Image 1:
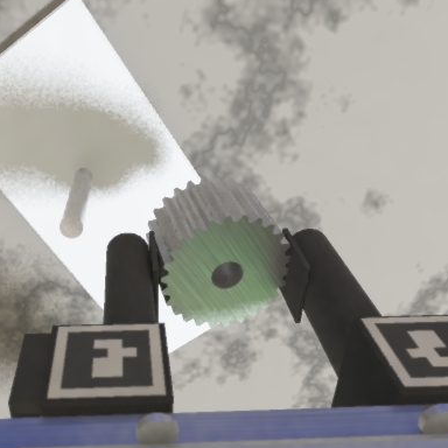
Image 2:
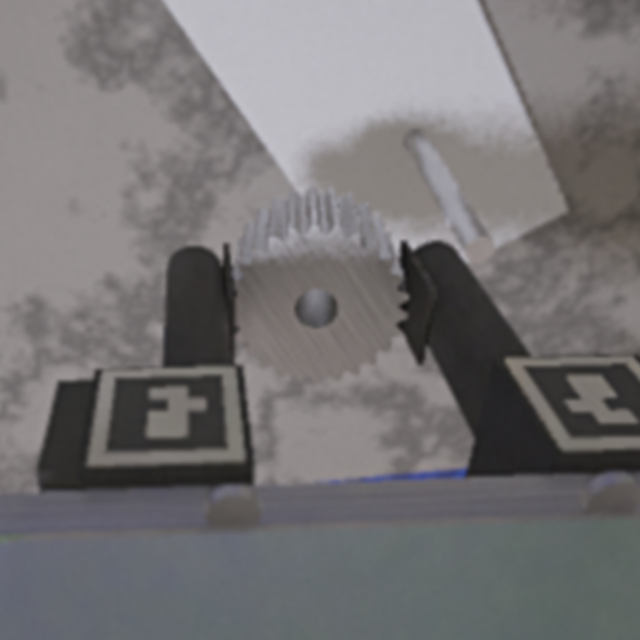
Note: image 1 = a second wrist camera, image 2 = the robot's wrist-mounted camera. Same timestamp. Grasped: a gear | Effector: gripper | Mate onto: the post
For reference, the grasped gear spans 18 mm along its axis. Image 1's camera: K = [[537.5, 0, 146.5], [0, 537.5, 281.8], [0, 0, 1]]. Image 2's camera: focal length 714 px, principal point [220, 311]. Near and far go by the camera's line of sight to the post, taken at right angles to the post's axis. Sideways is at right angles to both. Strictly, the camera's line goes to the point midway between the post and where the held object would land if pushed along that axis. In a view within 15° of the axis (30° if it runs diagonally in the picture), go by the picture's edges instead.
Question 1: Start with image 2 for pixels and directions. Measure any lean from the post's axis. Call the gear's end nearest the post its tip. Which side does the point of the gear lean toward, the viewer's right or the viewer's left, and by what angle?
The viewer's right, 2°

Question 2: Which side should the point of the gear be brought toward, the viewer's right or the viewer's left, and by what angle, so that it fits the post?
The viewer's left, 2°

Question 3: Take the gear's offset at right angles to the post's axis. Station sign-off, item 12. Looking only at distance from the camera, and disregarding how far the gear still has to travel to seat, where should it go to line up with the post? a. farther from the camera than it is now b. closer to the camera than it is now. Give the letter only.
a

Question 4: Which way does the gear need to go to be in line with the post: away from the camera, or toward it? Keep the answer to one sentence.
It needs to go away from the camera.

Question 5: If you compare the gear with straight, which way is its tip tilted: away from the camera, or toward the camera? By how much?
Away from the camera, 13 degrees

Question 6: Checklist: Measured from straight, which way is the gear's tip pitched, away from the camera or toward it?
The tip is pitched 13° away from the camera.
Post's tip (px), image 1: [71, 227]
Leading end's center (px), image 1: [204, 232]
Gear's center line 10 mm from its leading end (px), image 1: [216, 254]
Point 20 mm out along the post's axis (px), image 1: [63, 260]
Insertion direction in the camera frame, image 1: [-0.04, -0.43, 0.90]
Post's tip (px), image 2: [479, 250]
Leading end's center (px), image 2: [313, 262]
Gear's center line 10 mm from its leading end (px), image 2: [315, 286]
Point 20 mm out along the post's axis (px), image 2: [519, 317]
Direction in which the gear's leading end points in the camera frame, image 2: [0.09, -0.47, 0.88]
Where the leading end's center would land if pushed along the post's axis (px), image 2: [311, 251]
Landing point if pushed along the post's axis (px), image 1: [202, 227]
